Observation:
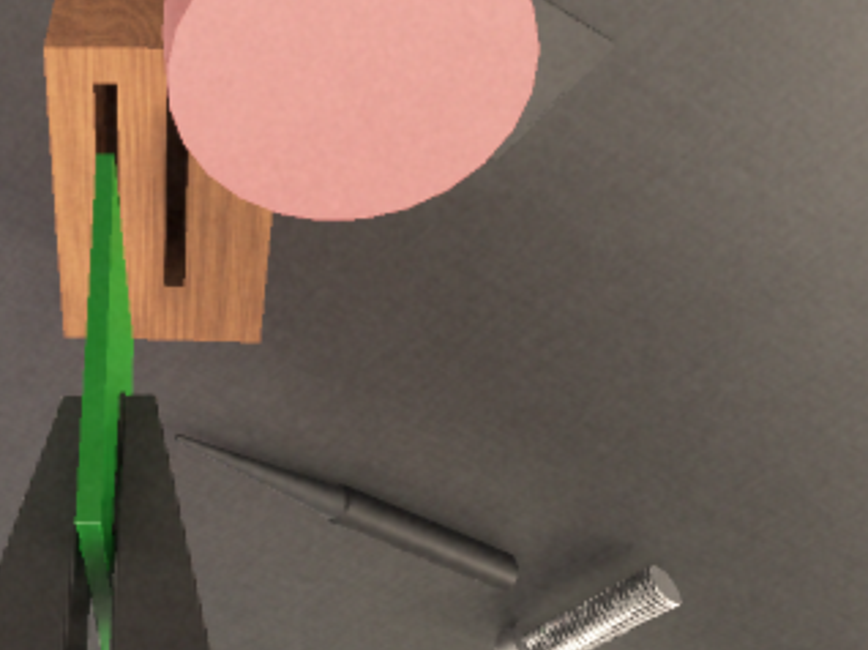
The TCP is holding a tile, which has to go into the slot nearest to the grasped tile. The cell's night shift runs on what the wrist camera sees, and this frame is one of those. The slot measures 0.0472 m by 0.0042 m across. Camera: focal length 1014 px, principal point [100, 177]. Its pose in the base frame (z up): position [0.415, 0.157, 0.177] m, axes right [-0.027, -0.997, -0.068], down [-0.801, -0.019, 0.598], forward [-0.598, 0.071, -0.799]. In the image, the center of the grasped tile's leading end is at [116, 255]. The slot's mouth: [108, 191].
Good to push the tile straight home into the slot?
No. Swing the tile's back end 2° left and 6° towards the camera, pivoting on its leading end. Turn it 3° clockwise, as seen from its back end. Move the tile 2 mm left and 3 mm away from the camera. Then push it straight in.

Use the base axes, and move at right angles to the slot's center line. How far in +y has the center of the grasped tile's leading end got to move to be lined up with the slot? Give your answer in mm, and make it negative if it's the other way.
3

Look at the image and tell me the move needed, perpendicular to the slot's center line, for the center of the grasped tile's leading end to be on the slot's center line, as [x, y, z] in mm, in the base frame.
[-2.3, 2.7, 0.0]

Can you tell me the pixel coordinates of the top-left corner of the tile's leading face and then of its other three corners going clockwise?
[96, 154], [114, 153], [133, 340], [118, 340]

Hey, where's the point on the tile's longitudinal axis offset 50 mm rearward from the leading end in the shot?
[107, 530]

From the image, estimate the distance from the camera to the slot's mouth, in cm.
19.0 cm

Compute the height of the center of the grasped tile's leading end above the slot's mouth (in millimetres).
21 mm

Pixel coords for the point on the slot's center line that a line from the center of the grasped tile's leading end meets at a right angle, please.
[100, 265]

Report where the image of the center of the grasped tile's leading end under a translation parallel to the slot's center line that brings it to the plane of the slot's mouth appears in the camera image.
[122, 181]

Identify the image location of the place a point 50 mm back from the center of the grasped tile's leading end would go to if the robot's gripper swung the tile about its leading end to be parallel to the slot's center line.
[94, 509]
